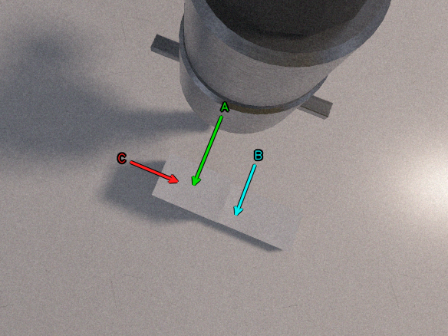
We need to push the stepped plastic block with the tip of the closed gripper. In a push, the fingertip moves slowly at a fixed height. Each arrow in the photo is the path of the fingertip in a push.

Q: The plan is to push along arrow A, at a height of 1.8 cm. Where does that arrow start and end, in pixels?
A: From (221, 116) to (194, 184)

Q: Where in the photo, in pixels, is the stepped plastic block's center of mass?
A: (211, 196)

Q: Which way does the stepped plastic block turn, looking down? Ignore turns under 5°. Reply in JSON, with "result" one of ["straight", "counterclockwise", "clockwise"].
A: {"result": "counterclockwise"}
